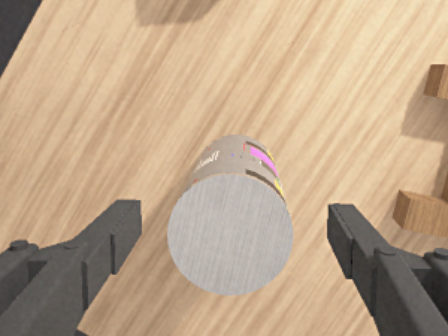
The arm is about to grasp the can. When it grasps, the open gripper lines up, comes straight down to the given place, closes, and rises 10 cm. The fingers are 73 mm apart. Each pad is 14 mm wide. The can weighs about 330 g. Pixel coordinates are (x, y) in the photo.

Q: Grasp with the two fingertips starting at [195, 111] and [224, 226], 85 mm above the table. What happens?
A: A finger hits the can on the way in.
